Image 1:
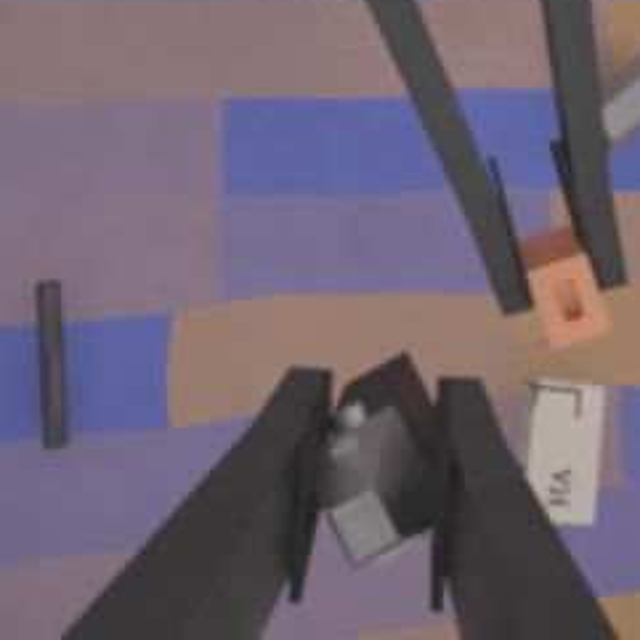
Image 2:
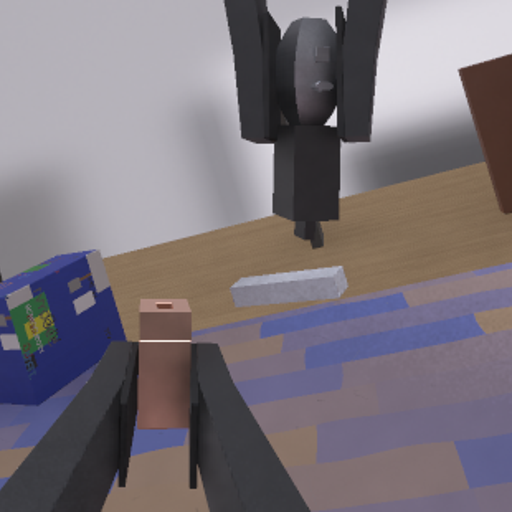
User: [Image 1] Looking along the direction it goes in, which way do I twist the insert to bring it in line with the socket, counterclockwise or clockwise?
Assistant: Twist it 10° clockwise.
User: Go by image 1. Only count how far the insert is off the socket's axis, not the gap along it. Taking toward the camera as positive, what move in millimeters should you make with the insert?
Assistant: 6 mm
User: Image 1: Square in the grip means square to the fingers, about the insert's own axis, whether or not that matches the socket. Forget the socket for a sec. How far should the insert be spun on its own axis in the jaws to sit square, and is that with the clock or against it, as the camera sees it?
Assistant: 32 degrees with the clock
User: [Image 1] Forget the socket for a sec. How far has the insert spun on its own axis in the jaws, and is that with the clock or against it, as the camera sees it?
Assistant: 32 degrees against the clock
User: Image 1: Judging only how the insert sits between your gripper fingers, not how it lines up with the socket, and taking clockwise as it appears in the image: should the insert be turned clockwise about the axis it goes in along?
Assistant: Yes
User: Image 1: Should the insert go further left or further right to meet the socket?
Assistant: right
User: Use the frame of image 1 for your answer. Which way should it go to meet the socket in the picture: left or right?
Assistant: Right
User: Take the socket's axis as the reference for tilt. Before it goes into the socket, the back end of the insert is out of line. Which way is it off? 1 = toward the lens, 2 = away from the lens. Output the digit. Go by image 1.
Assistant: 1
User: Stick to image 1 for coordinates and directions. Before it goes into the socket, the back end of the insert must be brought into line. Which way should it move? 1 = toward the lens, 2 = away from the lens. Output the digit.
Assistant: 2
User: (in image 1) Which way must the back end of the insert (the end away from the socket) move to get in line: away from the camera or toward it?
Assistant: Away from the camera
